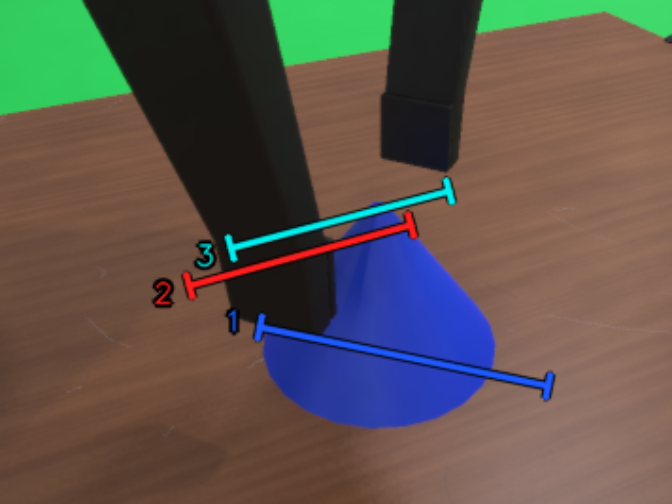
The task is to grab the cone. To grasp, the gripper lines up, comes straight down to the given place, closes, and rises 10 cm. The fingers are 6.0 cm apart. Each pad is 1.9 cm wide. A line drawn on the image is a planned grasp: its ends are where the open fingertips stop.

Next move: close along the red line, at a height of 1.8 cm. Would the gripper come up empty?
Yes.
